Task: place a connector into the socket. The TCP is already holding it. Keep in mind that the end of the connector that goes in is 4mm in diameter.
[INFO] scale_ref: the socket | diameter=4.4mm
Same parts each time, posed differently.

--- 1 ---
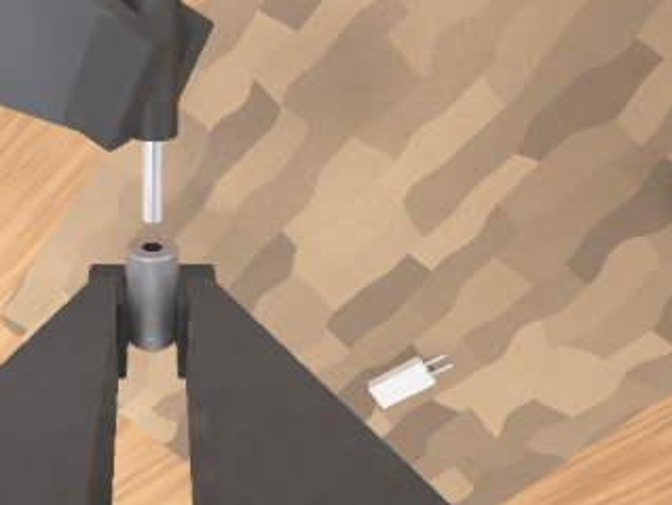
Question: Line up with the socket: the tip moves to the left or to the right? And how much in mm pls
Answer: 0.0 mm
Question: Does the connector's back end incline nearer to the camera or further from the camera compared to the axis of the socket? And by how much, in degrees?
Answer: 0 degrees
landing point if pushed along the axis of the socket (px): x=152, y=247

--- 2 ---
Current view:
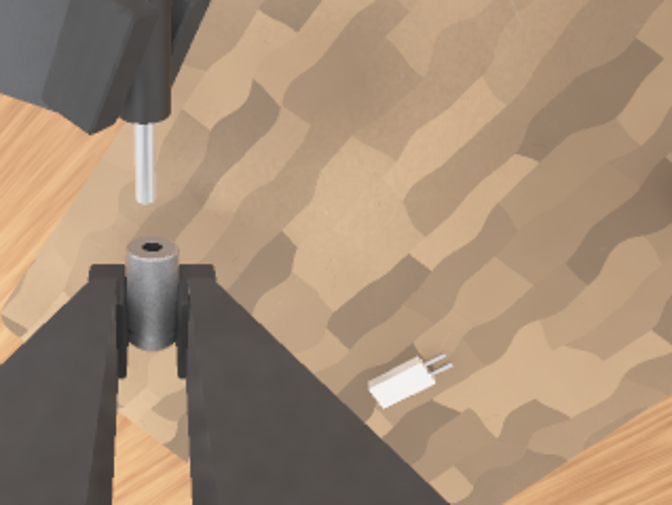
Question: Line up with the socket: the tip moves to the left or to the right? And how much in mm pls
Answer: right, 1.3 mm
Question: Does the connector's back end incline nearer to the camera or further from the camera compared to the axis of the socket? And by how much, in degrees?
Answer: nearer, 8 degrees
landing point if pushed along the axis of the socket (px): x=146, y=252

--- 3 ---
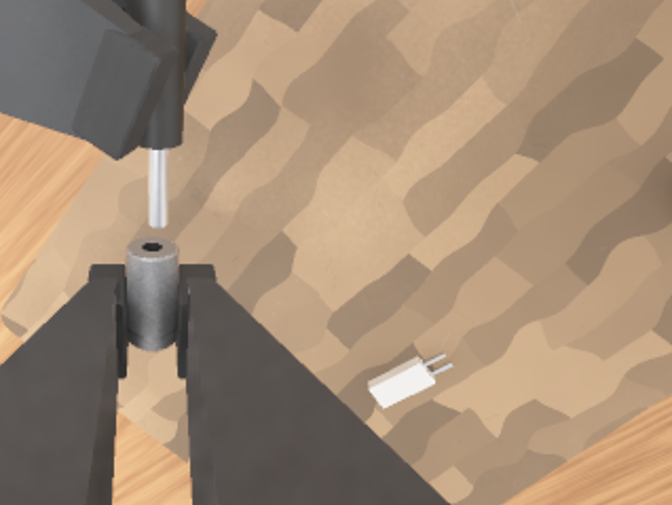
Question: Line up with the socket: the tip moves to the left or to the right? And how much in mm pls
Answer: left, 1.2 mm
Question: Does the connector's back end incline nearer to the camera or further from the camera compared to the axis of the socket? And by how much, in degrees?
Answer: nearer, 1 degree
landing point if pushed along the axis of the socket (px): x=158, y=242

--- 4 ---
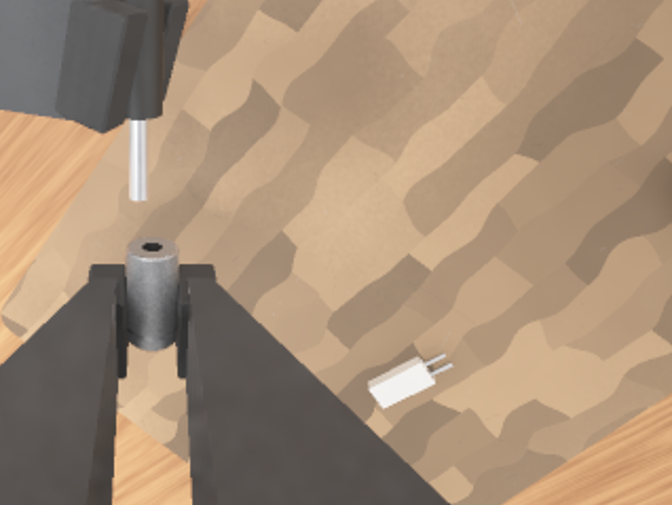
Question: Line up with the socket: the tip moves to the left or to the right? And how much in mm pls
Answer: right, 2.8 mm
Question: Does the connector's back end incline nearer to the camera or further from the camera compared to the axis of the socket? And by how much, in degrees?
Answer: 0 degrees
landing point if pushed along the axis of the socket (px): x=139, y=235
